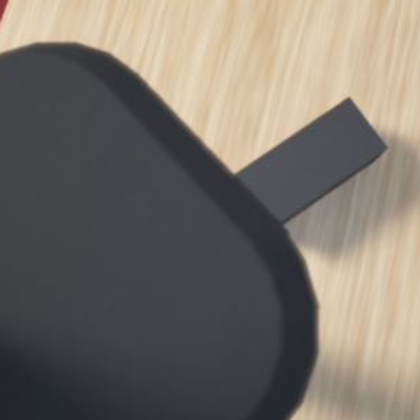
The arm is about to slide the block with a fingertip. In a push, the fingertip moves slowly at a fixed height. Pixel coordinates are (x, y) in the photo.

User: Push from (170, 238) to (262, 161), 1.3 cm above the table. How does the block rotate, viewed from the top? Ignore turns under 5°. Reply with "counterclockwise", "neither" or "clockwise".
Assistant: clockwise
